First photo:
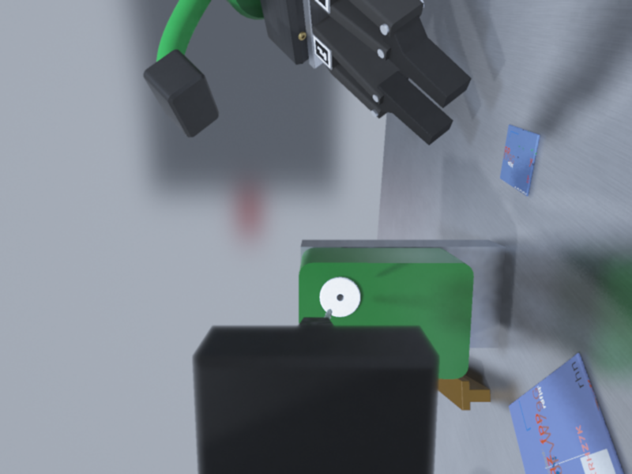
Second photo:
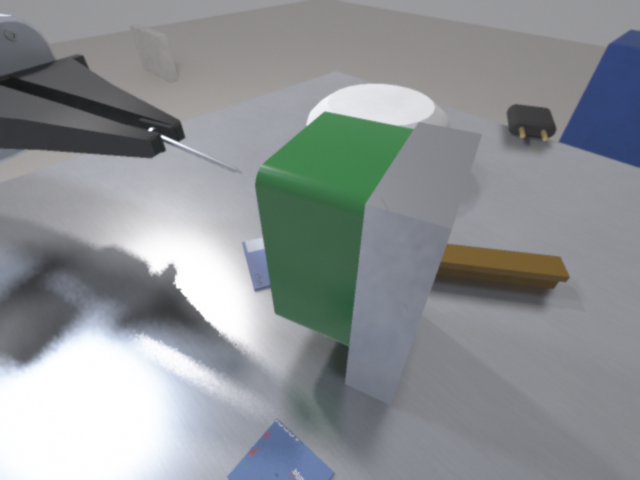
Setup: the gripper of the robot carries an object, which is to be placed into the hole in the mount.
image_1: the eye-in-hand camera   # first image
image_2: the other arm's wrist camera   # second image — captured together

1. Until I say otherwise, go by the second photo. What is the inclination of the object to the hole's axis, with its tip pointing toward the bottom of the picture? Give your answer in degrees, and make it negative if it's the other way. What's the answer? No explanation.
7
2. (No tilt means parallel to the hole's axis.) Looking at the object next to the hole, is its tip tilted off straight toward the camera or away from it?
Its tip is tilted off away from the camera.
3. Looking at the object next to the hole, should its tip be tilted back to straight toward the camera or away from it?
Its tip should be tilted back toward the camera.
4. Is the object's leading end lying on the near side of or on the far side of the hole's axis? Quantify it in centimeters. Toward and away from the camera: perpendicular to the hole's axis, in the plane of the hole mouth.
Near side, 0.3 cm
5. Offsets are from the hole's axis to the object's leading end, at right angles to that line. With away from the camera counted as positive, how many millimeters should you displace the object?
3 mm
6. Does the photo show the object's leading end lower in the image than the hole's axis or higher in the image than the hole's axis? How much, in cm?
Higher, 0.3 cm
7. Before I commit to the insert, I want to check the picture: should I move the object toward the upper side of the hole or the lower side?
Move it toward the lower side in the picture.
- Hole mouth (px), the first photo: [340, 297]
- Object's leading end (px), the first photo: [330, 308]
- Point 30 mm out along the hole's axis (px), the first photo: [344, 322]
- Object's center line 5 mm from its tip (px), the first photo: [329, 313]
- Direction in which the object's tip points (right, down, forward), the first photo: [0.15, -0.16, 0.98]
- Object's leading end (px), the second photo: [242, 173]
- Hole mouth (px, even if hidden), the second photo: [279, 194]
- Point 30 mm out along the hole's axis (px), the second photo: [211, 173]
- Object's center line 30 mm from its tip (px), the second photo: [175, 144]
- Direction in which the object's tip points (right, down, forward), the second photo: [0.89, 0.41, -0.22]
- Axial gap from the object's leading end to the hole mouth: 1.5 cm
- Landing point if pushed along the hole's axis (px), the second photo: [278, 183]
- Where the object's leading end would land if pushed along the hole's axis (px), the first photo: [329, 297]
